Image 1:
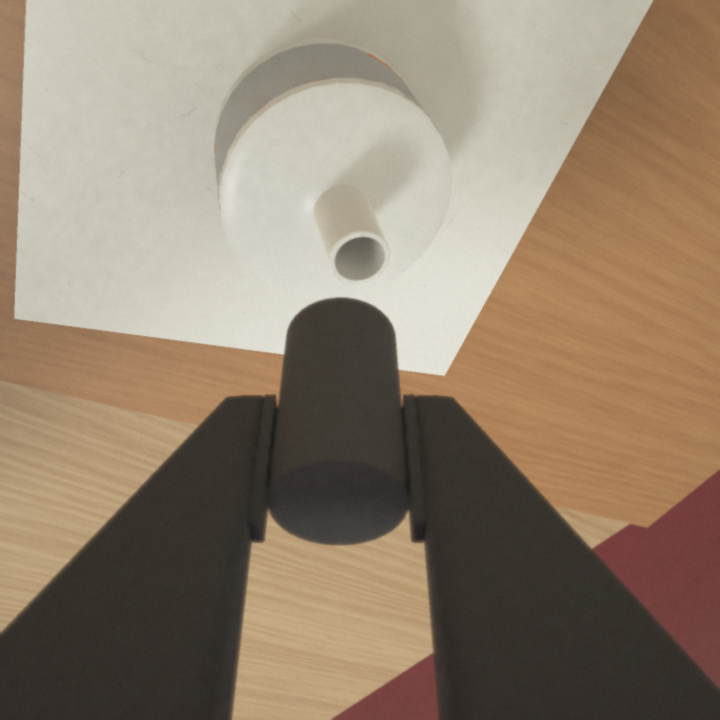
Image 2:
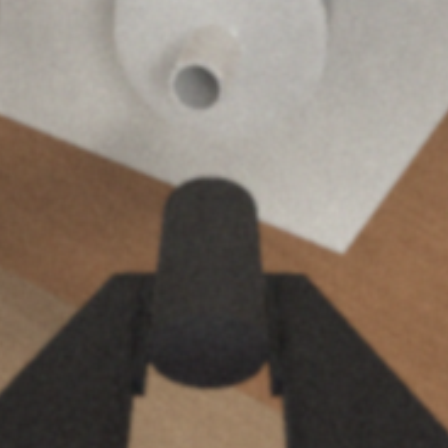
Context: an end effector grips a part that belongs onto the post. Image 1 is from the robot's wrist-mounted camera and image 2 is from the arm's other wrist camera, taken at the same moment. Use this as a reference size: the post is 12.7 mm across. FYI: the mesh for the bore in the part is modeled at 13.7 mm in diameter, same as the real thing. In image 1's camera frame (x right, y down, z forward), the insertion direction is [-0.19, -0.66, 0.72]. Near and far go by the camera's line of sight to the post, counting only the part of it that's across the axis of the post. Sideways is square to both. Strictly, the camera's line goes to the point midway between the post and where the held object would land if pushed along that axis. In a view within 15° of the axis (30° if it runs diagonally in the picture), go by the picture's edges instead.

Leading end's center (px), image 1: (341, 340)
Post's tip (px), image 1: (359, 259)
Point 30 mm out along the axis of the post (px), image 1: (396, 356)
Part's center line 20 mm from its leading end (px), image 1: (339, 436)
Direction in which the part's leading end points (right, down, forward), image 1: [0.00, -0.67, 0.74]
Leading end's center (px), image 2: (210, 214)
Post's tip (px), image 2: (196, 88)
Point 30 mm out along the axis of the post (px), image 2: (159, 164)
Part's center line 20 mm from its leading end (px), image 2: (209, 295)
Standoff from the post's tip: 32.9 mm
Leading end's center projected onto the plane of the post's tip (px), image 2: (240, 123)
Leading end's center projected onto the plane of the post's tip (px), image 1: (309, 231)
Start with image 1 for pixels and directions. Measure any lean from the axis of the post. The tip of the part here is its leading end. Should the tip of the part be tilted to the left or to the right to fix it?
The tip should be tilted to the left.
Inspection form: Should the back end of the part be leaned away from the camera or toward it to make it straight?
The back end should be leaned 3° away from the camera.
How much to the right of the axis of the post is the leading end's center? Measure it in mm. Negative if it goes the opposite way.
-7.7
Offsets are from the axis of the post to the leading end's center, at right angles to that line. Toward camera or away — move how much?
9.8 mm away from the camera.
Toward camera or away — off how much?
9.8 mm toward the camera.
